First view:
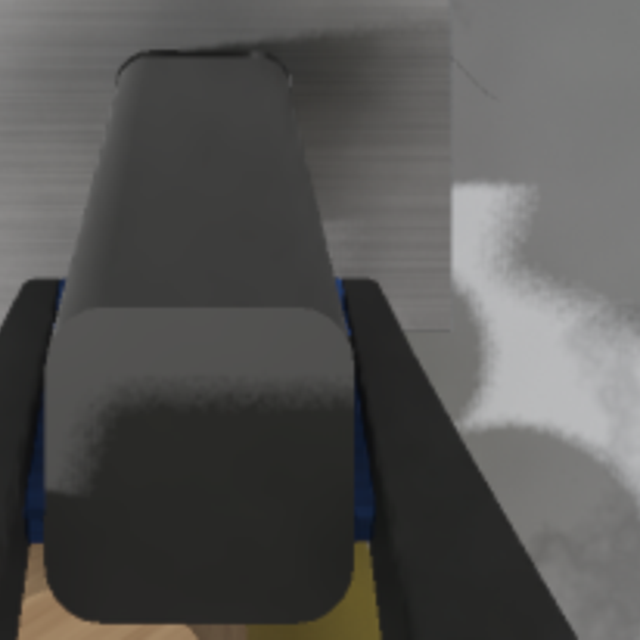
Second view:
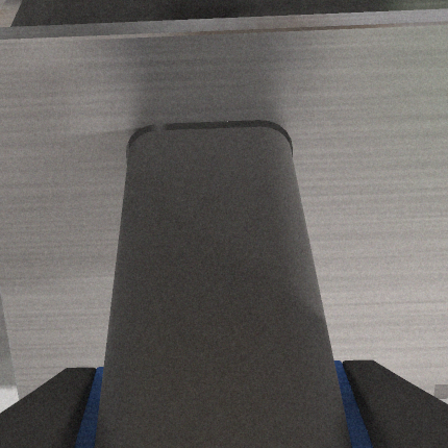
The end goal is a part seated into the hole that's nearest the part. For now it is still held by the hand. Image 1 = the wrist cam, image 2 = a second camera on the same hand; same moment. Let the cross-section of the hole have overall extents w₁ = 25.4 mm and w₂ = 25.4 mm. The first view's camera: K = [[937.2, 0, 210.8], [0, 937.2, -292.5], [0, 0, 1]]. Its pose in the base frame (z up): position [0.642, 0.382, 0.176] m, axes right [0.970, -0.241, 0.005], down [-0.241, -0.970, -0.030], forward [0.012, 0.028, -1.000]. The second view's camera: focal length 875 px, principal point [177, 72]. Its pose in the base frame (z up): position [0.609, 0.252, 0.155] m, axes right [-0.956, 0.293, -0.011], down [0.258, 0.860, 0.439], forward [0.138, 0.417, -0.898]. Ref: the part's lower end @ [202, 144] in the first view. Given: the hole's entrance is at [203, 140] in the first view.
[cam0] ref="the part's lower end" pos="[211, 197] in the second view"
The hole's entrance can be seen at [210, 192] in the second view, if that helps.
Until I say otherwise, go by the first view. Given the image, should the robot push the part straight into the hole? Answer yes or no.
Yes. It's lined up and straight, so push it straight in.
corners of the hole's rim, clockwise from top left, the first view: [115, 50], [291, 50], [291, 230], [113, 229]
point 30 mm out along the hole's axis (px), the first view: [202, 256]
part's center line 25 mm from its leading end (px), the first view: [201, 239]
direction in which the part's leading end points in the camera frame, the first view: [0.00, 0.03, 1.00]
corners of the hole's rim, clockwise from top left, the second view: [123, 125], [292, 118], [291, 255], [135, 260]
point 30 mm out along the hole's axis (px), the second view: [216, 327]
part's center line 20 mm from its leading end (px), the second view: [214, 282]
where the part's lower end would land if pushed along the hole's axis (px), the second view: [210, 192]
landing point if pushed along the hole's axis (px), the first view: [202, 140]
